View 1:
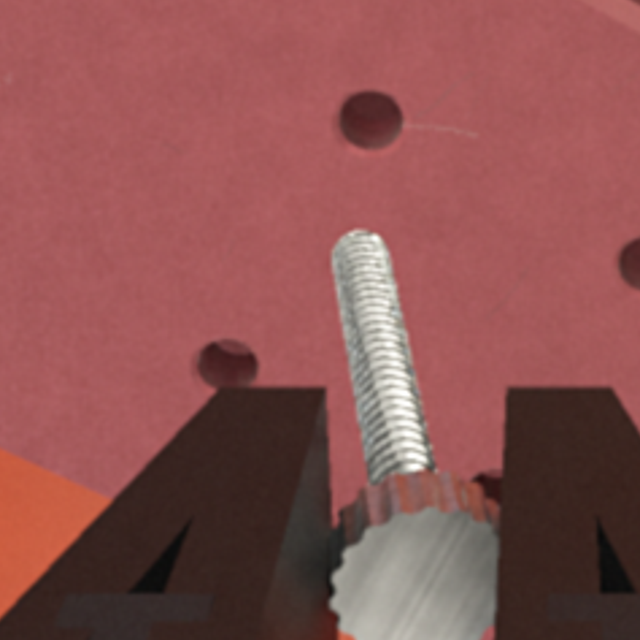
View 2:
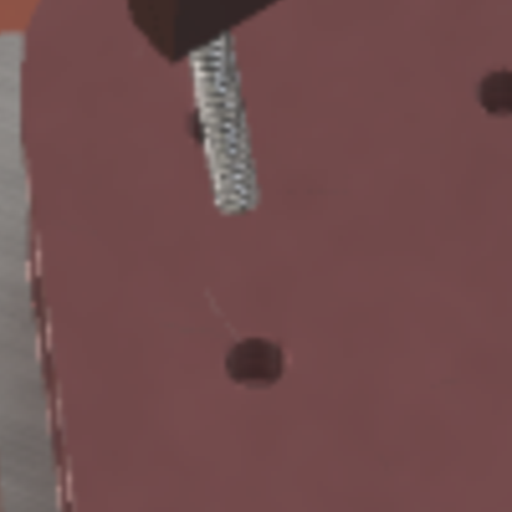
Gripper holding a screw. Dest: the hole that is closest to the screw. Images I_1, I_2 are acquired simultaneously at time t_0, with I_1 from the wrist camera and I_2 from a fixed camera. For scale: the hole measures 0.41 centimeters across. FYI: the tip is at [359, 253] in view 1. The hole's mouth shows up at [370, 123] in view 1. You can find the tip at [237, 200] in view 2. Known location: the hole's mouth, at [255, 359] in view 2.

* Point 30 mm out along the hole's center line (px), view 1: [309, 392]
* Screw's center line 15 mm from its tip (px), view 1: [390, 413]
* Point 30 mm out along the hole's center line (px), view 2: [252, 96]
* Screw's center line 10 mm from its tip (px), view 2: [218, 93]
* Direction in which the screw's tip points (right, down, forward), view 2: [0.09, 0.71, 0.70]
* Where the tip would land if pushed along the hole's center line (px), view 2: [239, 352]
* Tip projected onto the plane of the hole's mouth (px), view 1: [387, 116]
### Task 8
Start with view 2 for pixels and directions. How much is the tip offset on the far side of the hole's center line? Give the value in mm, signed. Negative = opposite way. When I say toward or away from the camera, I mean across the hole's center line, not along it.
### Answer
0.6
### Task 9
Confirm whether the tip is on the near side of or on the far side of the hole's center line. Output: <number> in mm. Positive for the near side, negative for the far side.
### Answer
-0.6
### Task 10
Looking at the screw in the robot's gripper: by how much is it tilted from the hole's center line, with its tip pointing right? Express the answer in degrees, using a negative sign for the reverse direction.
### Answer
6
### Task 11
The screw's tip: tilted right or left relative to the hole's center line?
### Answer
Right
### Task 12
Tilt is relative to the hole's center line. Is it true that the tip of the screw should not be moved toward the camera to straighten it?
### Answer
Yes
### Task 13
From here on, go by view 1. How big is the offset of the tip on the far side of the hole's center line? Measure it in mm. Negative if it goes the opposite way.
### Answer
-0.7
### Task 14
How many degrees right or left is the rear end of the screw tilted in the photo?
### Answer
11° right.
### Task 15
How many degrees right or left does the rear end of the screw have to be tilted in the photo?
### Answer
11° left.
